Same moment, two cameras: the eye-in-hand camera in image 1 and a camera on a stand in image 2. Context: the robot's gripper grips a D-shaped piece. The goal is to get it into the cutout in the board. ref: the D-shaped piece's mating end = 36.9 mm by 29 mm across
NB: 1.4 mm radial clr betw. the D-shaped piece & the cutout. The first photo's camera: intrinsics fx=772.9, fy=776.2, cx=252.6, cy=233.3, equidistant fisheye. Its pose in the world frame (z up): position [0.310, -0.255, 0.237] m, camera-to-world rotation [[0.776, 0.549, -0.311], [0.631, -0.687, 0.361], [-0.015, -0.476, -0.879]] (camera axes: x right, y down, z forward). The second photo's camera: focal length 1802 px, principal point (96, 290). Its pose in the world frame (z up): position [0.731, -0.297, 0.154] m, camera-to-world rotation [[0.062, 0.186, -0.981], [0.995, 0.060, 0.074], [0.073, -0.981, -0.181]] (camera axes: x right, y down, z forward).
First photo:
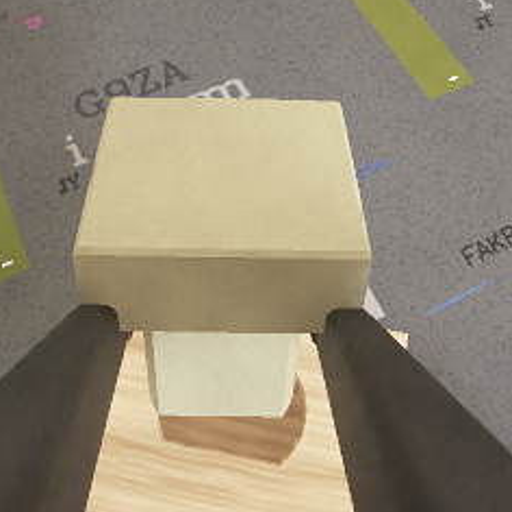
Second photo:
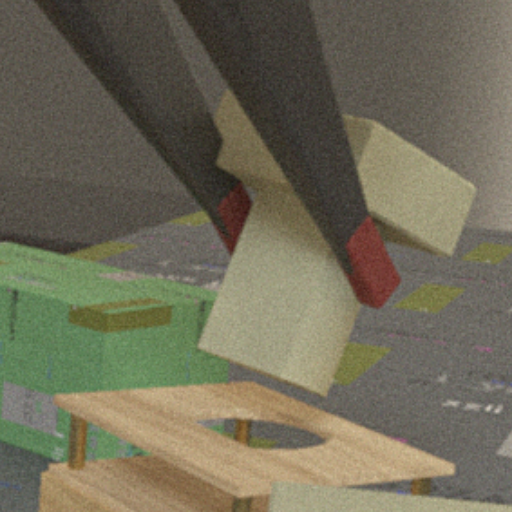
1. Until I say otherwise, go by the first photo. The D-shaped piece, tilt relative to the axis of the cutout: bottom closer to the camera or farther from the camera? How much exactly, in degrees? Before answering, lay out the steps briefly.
Bottom at (221, 382)
50 mm back along its center line: (223, 233)
If it were straight, that would be at (207, 305)
The difference has a component of 76.6 px farther from the camera
At about 4.46 px/mm, that's 76.6 / 4.46 = 17.2 mm
Its rear end leans asin(17.2 / 50) = 20° that way, so its bottom points closer to the camera
So: 20° closer
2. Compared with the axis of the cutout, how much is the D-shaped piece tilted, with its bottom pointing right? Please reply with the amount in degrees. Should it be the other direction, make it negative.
-6
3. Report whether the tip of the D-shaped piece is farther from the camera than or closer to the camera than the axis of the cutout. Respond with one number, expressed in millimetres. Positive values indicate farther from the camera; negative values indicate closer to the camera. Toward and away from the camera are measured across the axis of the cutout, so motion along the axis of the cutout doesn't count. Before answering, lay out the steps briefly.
The first photo: bottom at (221, 382), cutout at (230, 408)
The second photo: bottom at (261, 371), cutout at (254, 428)
Let g be the gap along the axis, d the offset away from the first photo's camera, and s the offset to the right in the first photo
s ≈ -1.3 mm
In the first photo it looks 6.8 mm out along the axis: 0.27 g + 0.96 d + 0.01 s = 6.8
In the second photo it looks 15.2 mm out along the axis: 0.97 g + 0.21 d - 0.13 s = 15.2
Solving: g = 14.9 mm, d = 2.9 mm
So: 2.9
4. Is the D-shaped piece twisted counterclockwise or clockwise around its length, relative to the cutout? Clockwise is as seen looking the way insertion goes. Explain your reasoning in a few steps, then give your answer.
Across its bottom, its midline runs from (149, 381) to (292, 383)
Matched to the cutout, that would run from (152, 369) to (291, 396)
So it's rolled about 13° counterclockwise
So: counterclockwise
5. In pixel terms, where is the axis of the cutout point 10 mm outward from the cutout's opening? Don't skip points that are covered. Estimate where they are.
(228, 398)
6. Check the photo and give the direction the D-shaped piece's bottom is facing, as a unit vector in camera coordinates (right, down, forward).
[-0.04, 0.76, 0.65]
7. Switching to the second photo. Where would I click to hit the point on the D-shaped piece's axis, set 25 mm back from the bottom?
(294, 285)
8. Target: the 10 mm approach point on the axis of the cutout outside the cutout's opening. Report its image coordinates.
(257, 392)
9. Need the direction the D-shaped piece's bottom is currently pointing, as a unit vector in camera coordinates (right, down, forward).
[-0.37, 0.93, -0.04]
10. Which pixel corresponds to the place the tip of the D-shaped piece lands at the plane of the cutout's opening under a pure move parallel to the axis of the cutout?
(256, 425)
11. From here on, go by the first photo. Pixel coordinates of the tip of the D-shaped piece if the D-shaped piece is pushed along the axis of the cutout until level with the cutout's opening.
(224, 399)
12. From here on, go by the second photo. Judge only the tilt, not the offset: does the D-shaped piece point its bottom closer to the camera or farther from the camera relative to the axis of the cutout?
closer
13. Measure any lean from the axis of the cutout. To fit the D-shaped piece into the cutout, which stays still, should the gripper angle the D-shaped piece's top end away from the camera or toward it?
Angle the top end 14 degrees toward the camera.
